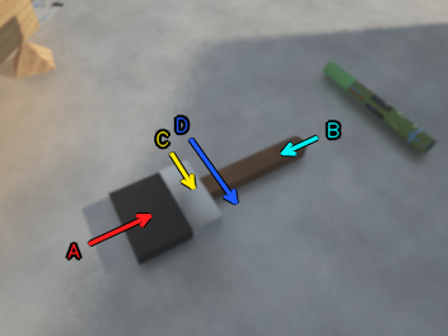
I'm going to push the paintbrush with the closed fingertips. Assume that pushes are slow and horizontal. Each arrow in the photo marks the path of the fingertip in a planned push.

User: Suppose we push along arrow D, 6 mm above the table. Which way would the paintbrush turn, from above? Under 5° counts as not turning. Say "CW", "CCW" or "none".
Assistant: CW
